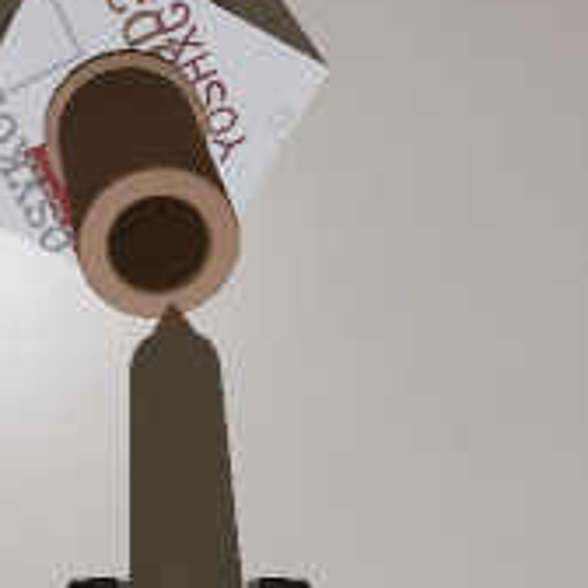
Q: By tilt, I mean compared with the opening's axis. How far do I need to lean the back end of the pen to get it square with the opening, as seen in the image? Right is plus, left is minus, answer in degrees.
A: 5.7°
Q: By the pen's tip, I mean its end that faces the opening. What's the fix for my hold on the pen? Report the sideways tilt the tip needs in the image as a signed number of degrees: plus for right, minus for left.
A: -5.7°
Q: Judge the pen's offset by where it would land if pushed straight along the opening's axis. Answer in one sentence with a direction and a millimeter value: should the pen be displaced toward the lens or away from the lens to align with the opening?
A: It should be displaced 1.4 mm toward the lens.
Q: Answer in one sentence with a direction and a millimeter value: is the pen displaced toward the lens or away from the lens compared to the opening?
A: It is displaced 1.4 mm away from the lens.
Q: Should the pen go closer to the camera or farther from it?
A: Closer
